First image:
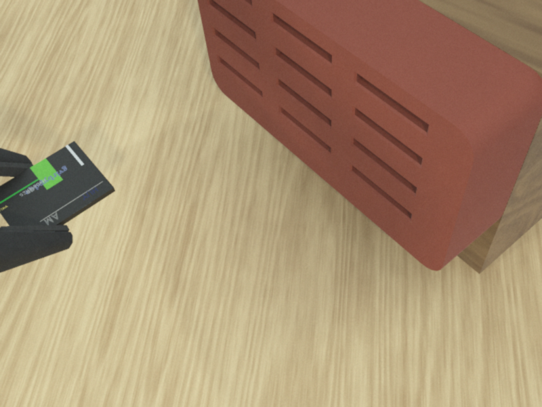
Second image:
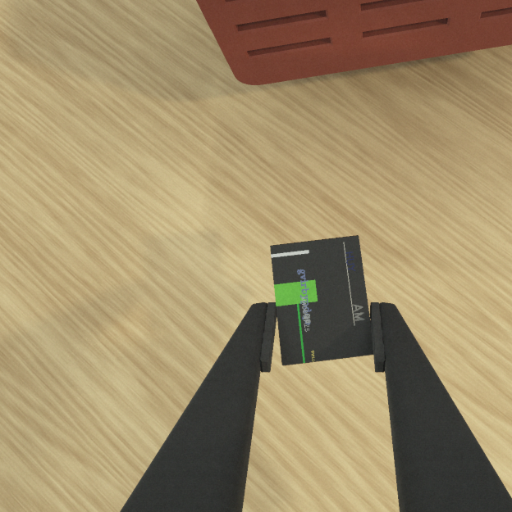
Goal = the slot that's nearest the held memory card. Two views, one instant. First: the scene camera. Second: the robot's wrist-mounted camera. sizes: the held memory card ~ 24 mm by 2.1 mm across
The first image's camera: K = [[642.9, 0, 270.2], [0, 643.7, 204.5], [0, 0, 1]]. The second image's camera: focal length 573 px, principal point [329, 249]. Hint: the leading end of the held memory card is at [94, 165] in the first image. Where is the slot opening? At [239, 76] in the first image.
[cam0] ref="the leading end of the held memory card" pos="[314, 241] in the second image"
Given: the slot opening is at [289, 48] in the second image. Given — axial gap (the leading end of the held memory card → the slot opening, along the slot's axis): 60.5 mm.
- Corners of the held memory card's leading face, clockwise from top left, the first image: [74, 140], [114, 187], [115, 190], [76, 144]
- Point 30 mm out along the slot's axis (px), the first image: [171, 119]
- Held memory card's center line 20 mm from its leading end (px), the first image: [40, 199]
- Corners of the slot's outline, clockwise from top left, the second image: [246, 52], [330, 38], [331, 44], [249, 58]
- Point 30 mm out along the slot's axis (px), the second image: [299, 140]
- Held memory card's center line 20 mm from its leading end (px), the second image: [323, 314]
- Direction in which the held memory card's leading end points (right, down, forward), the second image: [-0.12, -0.97, 0.23]
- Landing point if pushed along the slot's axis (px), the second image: [291, 43]
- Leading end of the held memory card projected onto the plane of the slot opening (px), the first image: [240, 73]

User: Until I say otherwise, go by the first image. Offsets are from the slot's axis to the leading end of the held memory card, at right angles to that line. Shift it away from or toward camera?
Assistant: Away

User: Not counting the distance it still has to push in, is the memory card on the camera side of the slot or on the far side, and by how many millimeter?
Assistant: On the camera side, 2 mm.

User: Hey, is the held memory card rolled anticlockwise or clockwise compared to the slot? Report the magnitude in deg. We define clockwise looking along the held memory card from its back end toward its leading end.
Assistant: 5 degrees clockwise
